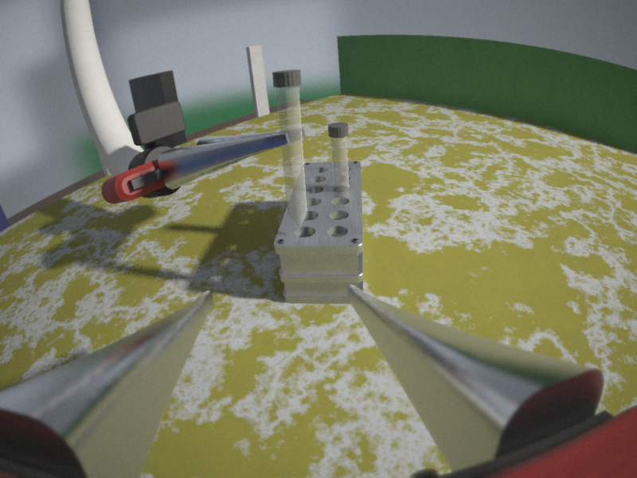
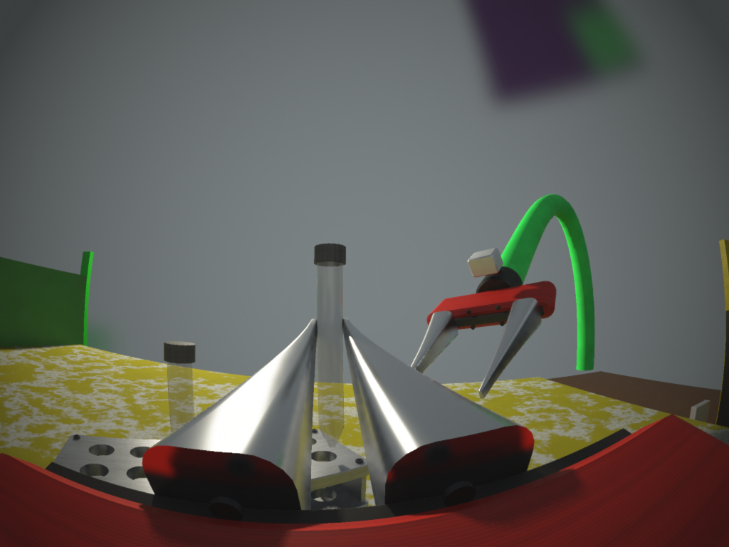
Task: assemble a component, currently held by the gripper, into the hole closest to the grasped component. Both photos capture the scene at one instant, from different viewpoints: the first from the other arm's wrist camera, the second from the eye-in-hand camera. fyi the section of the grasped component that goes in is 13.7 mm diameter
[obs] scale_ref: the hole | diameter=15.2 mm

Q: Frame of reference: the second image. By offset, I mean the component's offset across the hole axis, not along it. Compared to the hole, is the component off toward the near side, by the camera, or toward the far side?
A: Toward the near side, 1 mm.
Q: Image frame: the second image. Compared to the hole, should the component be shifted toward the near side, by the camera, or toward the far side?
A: Toward the far side, 1 mm.
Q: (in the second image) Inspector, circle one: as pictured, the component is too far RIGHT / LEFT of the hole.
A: Right
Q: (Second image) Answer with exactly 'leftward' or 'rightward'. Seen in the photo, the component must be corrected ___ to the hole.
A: leftward
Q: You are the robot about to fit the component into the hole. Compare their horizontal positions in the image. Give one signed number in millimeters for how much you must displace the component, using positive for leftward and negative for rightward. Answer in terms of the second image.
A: +5 mm
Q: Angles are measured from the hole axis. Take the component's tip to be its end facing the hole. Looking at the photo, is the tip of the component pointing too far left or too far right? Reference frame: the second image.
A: It's pointing too far right.
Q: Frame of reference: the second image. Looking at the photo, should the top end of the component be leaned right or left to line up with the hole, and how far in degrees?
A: Right, 2°
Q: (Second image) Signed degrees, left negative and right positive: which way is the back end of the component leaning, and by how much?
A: -2°
